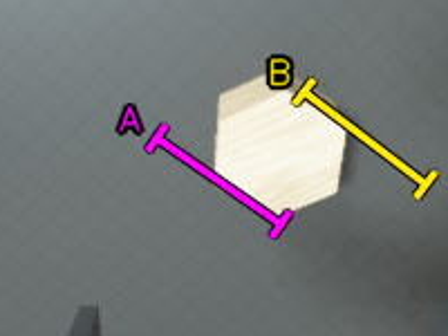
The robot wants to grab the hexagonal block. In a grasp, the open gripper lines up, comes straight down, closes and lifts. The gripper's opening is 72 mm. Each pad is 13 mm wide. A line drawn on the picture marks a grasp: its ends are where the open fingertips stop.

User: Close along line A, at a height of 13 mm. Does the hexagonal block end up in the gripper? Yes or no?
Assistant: No
